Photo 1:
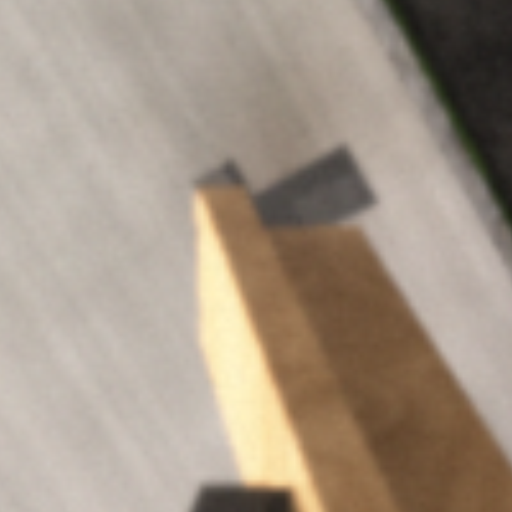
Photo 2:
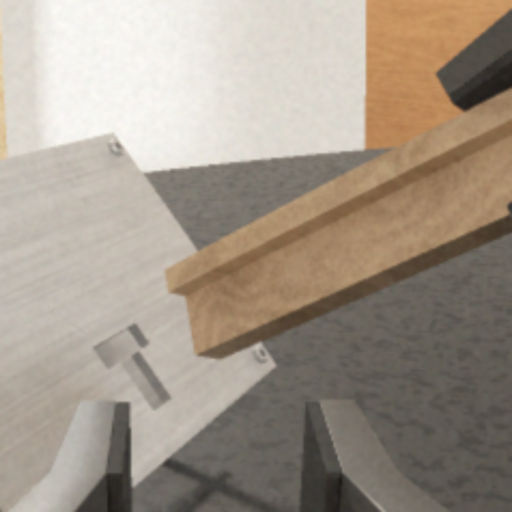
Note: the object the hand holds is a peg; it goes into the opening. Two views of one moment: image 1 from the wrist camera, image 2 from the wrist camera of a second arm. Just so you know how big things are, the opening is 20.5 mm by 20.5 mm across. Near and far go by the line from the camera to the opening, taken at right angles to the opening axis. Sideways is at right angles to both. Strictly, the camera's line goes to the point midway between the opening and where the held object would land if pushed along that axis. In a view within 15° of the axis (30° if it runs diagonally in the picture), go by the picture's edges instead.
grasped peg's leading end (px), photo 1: (279, 262)
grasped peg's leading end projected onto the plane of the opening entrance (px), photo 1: (285, 215)
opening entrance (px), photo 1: (296, 210)
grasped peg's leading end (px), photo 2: (200, 317)

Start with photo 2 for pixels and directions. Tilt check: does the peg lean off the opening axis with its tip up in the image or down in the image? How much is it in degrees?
8° up
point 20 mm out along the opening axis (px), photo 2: (196, 328)
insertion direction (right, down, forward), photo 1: [0.01, -0.38, 0.93]
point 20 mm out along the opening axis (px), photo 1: (291, 250)
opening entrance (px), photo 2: (138, 369)

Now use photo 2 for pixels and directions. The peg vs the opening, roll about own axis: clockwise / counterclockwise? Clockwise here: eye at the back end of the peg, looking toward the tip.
clockwise

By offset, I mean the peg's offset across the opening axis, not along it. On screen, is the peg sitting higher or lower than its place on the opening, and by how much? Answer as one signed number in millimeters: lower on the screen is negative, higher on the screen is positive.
+2 mm

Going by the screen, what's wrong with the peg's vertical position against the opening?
It's high

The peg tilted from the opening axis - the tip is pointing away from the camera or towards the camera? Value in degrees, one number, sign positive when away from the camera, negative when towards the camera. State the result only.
6
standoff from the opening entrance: 23 mm
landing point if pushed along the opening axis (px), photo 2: (135, 364)
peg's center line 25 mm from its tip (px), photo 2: (284, 276)
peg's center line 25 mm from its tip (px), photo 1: (311, 328)

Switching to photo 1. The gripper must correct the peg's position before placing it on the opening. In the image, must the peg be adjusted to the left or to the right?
To the right

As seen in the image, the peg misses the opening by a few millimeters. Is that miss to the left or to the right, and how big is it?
To the left, 1 mm
